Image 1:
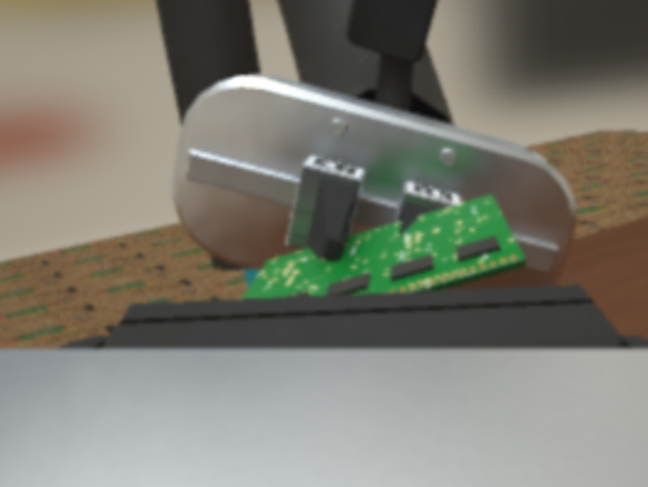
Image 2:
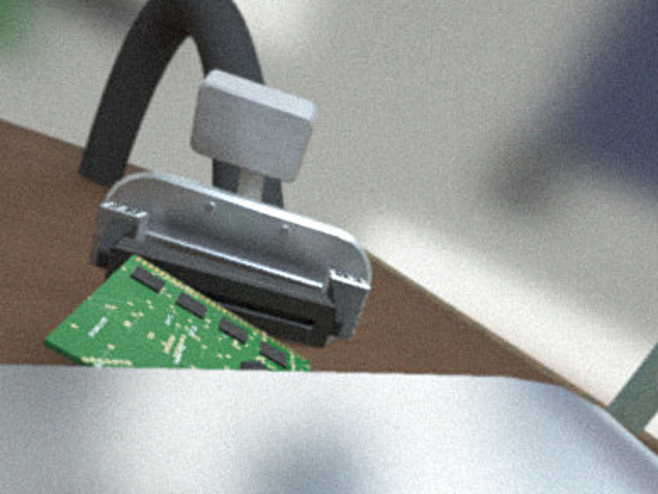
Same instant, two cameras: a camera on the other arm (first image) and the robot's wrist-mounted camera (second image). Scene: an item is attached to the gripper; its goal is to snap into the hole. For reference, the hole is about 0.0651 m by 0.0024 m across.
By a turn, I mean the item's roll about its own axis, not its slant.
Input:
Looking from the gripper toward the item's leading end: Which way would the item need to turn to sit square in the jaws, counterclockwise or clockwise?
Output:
Counterclockwise
